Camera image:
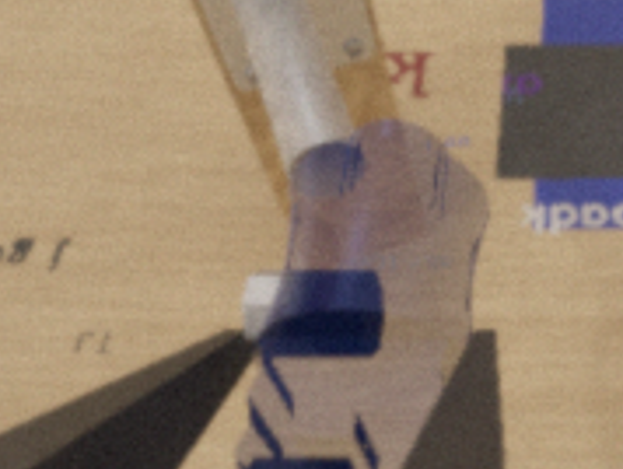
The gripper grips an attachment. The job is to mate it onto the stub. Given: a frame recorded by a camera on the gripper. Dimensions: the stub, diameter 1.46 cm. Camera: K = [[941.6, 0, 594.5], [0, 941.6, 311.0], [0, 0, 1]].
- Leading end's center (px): [399, 153]
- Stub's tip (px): [327, 170]
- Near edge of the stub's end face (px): [316, 144]
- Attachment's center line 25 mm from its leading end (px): [382, 261]
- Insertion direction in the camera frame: [-0.38, -0.77, 0.51]
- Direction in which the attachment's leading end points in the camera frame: [0.00, -0.84, 0.54]
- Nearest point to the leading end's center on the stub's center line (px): [332, 184]
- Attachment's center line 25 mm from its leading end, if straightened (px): [439, 252]
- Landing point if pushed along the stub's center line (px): [393, 140]
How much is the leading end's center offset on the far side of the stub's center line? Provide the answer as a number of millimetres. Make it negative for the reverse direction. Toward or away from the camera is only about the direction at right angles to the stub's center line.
-2.2
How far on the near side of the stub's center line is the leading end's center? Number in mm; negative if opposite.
2.2
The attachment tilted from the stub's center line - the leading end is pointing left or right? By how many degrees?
Right, 23°
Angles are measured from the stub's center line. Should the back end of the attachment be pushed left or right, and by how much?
Right, 23°
